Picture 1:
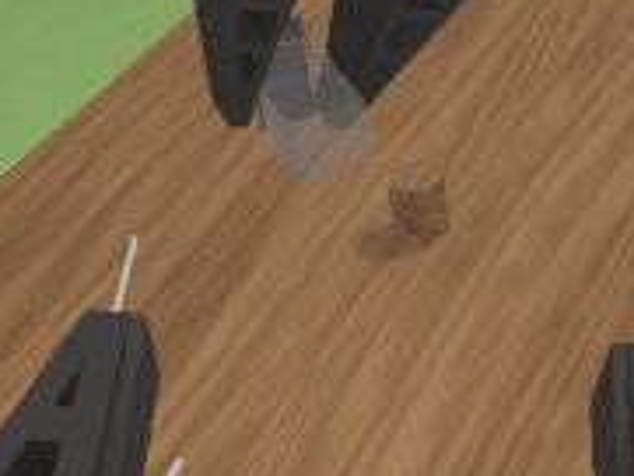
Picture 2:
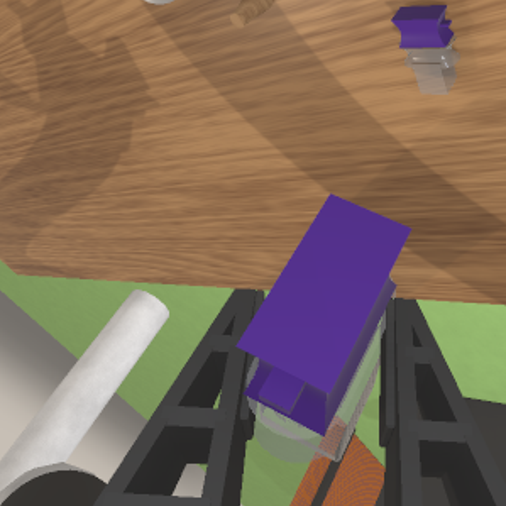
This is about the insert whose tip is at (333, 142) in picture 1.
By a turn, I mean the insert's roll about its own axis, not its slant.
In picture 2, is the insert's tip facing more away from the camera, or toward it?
Away

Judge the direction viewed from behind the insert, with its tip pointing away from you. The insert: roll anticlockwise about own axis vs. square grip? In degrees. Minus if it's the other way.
-23
